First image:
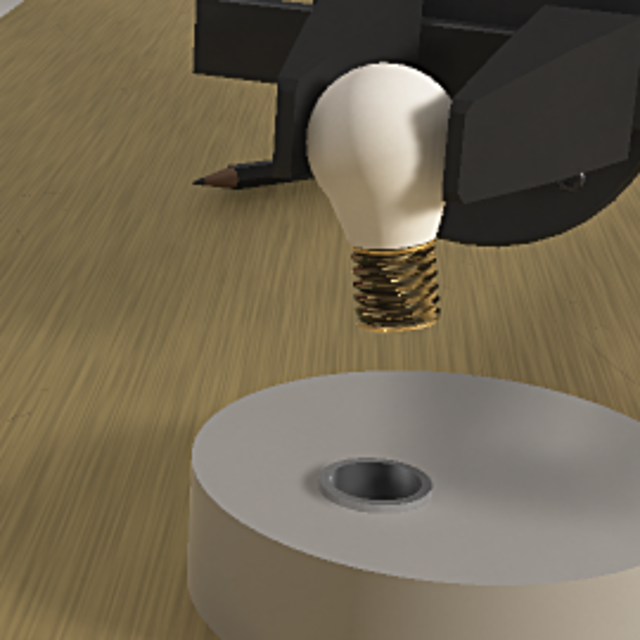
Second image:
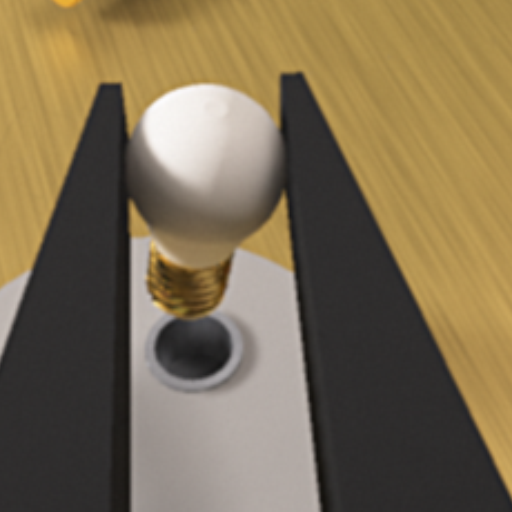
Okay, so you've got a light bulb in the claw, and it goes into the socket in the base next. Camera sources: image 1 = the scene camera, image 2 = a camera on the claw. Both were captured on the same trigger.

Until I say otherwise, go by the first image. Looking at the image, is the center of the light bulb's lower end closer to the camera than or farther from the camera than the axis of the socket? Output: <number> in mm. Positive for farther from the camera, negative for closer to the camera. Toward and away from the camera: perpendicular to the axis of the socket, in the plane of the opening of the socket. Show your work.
The first image: leading end at (398, 321), socket at (375, 480)
The second image: leading end at (185, 287), socket at (193, 346)
Let g be the gap along the axis, d the offset away from the first image's camera, and s the offset to the right in the first image
s ≈ 1.3 mm
In the first image it looks 22.2 mm out along the axis: 0.91 g + 0.41 d = 22.2
In the second image it looks 8.4 mm out along the axis: 0.56 g - 0.81 d - 0.16 s = 8.4
Solving: g = 22.3 mm, d = 4.8 mm
=> 4.8

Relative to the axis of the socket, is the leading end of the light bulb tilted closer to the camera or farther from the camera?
closer

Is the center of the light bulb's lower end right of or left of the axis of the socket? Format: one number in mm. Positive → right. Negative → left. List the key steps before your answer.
Leading end at (398, 321), socket at (375, 480)
Gap along the axis ≈ 22.2 mm
Pushed straight in, it lands at (386, 468)
Its miss has a component of 9.5 px right
Scale that way ≈ 7.05 px/mm
Offset = 9.5 / 7.05 = 1.3 mm
=> 1.3

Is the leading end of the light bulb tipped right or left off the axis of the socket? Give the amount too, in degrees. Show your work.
Leading end at (398, 321)
30 mm back along its center line: (382, 107)
If it were straight, that would be at (416, 109)
The difference has a component of 34.0 px left
At about 7.48 px/mm, that's 34.0 / 7.48 = 4.5 mm
Its back end leans asin(4.5 / 30) = 9° that way, so its leading end points right
=> right, 9°
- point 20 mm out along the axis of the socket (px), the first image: (386, 347)
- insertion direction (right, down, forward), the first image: [-0.07, 0.95, 0.32]
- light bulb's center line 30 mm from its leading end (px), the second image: (210, 141)
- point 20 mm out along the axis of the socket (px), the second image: (187, 269)
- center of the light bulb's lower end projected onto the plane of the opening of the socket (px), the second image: (193, 372)
